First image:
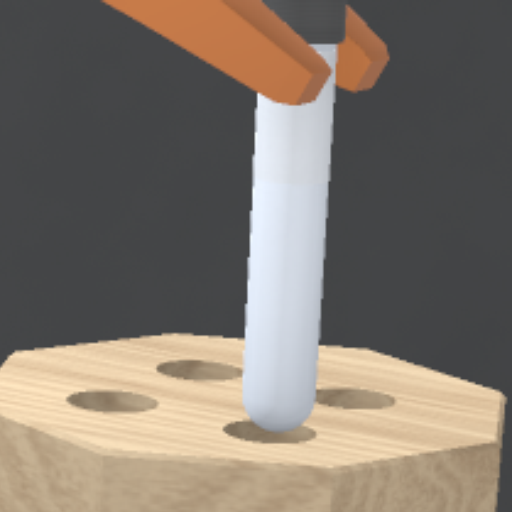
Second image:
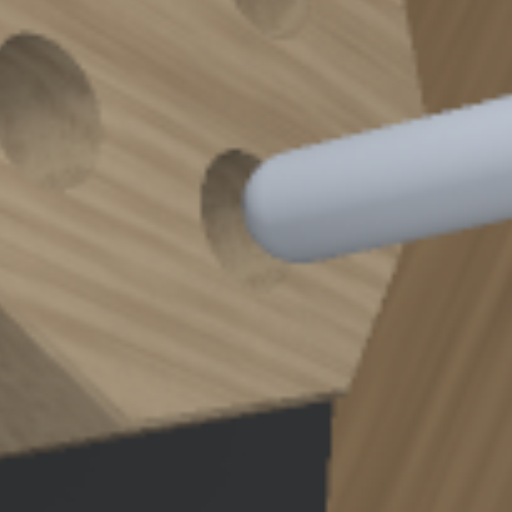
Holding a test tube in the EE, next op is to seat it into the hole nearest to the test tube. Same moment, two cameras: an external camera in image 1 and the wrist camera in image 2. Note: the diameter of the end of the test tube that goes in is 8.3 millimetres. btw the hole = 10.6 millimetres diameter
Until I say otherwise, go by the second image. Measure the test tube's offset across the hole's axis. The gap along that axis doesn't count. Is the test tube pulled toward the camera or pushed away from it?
pushed
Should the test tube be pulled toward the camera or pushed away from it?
pulled
